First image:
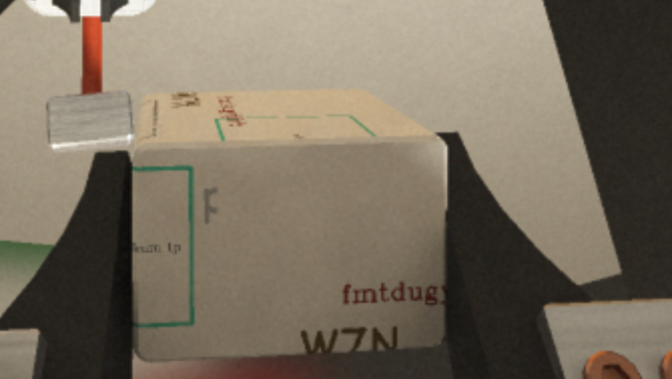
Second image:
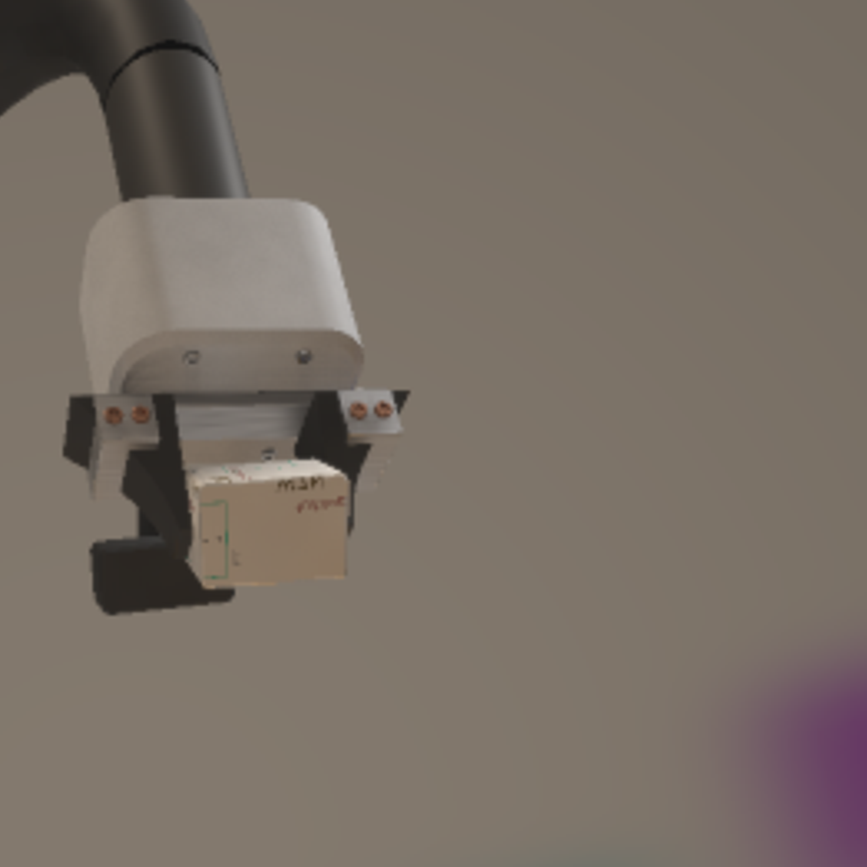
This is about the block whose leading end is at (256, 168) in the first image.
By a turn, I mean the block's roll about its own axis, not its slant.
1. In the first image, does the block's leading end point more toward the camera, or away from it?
Away

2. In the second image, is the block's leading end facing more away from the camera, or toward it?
Toward

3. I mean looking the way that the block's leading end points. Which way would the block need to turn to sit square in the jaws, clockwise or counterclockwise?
Counterclockwise

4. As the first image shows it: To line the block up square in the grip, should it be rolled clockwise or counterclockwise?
Counterclockwise
